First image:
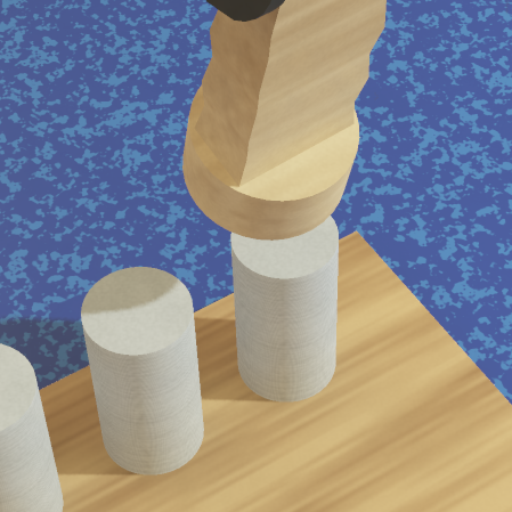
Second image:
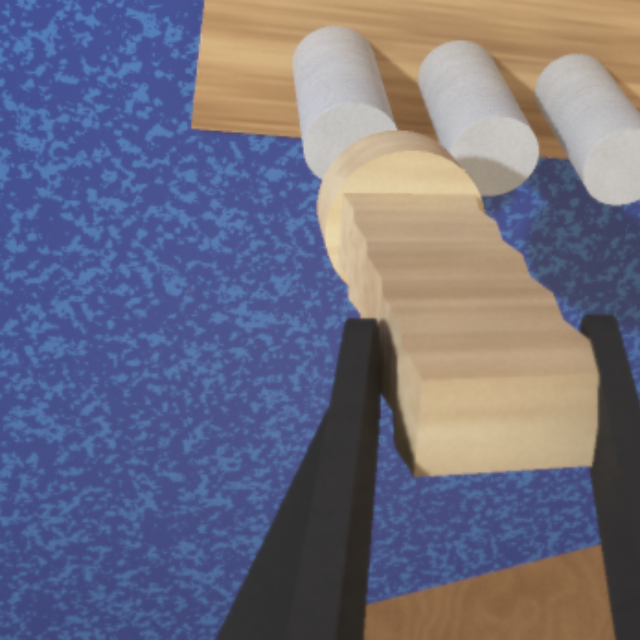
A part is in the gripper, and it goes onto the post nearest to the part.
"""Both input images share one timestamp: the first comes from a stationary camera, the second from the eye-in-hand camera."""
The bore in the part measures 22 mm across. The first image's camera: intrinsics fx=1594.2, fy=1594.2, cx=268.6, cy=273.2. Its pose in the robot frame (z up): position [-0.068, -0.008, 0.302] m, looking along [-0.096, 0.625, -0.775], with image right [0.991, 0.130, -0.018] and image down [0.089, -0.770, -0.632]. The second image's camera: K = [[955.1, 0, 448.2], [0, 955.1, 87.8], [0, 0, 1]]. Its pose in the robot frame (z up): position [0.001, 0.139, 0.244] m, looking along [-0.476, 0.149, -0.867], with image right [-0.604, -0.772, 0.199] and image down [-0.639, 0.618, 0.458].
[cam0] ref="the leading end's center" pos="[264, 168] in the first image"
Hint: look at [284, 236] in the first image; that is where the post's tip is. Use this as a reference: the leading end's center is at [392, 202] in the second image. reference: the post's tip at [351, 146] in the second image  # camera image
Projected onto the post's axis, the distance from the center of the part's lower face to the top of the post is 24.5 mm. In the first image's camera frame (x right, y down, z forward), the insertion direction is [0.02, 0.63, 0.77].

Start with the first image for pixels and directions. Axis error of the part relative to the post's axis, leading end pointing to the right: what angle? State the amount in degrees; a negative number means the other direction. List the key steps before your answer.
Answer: Leading end at [264, 168]
30 mm back along its center line: [286, 76]
If it were straight, that would be at [261, 47]
The difference has a component of 24.8 px to the right
At about 5.95 px/mm, that's 24.8 / 5.95 = 4.2 mm
Its tail end leans asin(4.2 / 30) = 8° that way, so its leading end points to the left
=> -8

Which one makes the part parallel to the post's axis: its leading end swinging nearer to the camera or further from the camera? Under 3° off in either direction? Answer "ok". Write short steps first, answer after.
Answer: If it were straight, the part would be seen about 43° from end-on
It's seen about 32° from end-on
Its tail end leans 43 - 32 = 11° nearer to the camera, so its leading end points further from the camera
=> Nearer

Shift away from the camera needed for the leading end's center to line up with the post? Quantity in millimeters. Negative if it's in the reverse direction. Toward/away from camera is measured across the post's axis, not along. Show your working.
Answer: The first image: leading end at [264, 168], post at [284, 236]
The second image: leading end at [392, 202], post at [351, 146]
Let g be the gap along the axis, d the offset away from the first image's camera, and s the offset to the right in the first image
s ≈ -3.6 mm
In the first image it looks 12.6 mm out along the axis: 0.65 g + 0.76 d + 0.01 s = 12.6
In the second image it looks 5.6 mm across the axis (right is positive): -0.78 d - 0.62 s = 5.6
Solving: g = 24.5 mm, d = -4.3 mm
=> 4.3

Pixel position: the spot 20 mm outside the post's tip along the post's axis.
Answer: [283, 167]

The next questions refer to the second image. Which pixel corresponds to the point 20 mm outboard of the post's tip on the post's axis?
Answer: [362, 196]

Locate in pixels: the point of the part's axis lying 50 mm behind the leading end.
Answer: [452, 314]

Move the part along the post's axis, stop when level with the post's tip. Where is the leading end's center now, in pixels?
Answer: [376, 140]

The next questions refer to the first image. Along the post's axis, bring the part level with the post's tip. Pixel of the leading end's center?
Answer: [267, 254]

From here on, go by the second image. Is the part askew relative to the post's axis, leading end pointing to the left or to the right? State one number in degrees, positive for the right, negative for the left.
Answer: -5

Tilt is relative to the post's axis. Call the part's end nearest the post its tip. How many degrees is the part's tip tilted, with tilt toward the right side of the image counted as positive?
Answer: -5°
